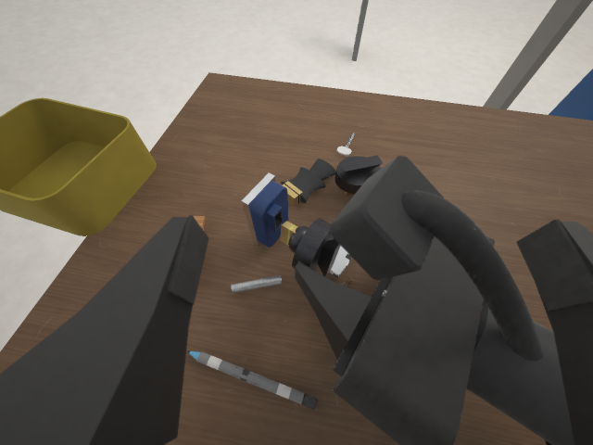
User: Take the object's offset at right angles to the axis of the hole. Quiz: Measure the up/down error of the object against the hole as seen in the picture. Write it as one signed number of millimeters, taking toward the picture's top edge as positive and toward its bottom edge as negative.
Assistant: -5.2 mm

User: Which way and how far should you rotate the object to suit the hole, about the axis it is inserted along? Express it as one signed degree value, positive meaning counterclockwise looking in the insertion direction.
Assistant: +9°

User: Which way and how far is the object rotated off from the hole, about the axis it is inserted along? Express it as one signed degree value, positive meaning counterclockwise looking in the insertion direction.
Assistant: -9°

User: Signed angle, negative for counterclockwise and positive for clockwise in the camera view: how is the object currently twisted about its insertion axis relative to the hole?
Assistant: 9°
